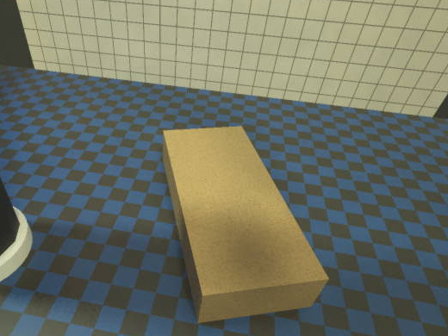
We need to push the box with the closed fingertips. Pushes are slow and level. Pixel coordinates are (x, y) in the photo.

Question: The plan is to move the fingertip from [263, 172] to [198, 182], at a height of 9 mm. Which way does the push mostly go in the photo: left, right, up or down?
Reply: left

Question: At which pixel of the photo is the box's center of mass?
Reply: [224, 203]

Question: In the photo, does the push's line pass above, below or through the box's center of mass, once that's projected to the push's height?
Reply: Above it

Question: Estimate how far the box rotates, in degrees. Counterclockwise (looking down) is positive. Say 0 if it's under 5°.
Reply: 31
